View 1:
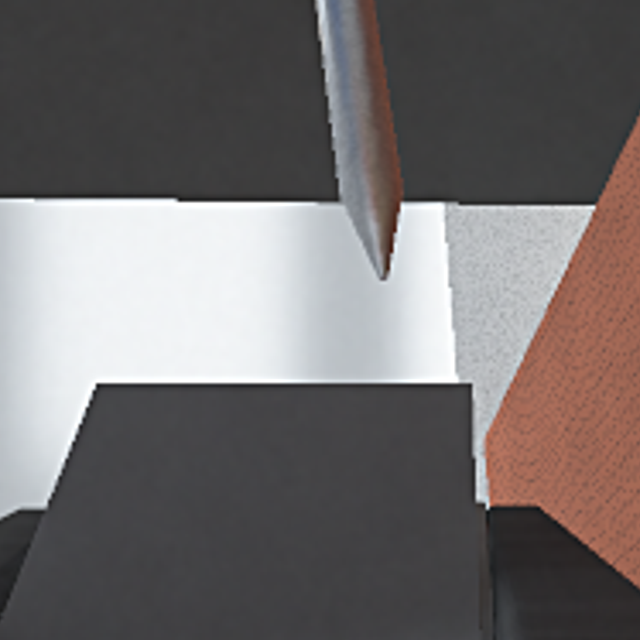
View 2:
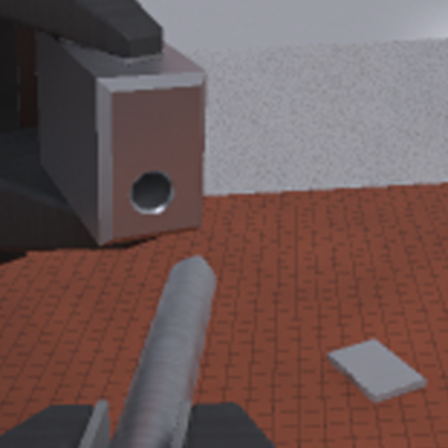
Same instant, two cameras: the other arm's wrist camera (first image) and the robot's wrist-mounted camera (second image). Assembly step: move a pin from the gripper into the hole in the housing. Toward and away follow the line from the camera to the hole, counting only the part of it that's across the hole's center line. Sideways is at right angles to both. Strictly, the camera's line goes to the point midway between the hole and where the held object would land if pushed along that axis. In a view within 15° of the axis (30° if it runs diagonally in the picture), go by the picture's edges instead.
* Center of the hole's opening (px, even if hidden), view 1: [359, 448]
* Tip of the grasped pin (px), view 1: [383, 278]
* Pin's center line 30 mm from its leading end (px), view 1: [348, 23]
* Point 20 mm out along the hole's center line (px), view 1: [374, 295]
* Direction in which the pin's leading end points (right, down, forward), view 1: [0.17, 0.88, -0.44]
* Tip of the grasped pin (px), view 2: [198, 258]
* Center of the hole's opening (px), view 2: [152, 192]
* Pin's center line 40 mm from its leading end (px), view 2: [160, 397]
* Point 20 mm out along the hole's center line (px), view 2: [203, 248]
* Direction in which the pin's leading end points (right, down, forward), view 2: [-0.05, -0.26, 0.96]
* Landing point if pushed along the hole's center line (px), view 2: [144, 198]
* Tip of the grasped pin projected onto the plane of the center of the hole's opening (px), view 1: [370, 436]
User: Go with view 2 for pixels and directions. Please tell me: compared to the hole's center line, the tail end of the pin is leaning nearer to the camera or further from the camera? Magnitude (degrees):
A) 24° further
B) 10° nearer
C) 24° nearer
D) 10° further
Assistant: C
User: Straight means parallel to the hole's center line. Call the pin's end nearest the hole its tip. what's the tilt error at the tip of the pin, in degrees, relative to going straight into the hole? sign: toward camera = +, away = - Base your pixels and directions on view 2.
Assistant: -24°
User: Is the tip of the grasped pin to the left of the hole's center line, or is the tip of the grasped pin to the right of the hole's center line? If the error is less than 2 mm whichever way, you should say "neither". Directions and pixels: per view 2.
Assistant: neither
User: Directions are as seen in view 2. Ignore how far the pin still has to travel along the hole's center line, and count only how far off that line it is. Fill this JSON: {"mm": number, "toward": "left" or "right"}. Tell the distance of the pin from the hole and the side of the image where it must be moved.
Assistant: {"mm": 1, "toward": "right"}
